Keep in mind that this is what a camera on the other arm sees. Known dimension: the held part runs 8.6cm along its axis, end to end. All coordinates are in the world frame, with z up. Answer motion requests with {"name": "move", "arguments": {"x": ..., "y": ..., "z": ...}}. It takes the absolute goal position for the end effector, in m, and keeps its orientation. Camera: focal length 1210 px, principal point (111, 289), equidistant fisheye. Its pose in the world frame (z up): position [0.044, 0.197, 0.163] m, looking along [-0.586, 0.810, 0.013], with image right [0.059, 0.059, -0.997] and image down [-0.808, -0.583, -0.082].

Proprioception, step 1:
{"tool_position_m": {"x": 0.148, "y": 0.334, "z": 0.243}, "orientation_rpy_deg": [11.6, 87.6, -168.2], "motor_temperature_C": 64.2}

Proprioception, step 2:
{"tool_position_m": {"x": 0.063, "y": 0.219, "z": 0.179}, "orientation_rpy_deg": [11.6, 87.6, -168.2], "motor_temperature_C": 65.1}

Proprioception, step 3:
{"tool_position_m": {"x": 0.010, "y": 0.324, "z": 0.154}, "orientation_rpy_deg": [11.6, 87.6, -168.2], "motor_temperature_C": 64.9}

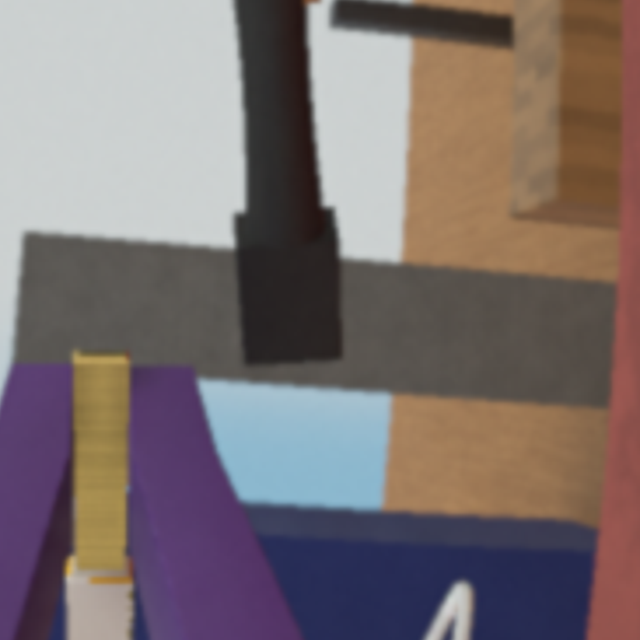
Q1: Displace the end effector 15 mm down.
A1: {"name": "move", "arguments": {"x": 0.010, "y": 0.324, "z": 0.139}}
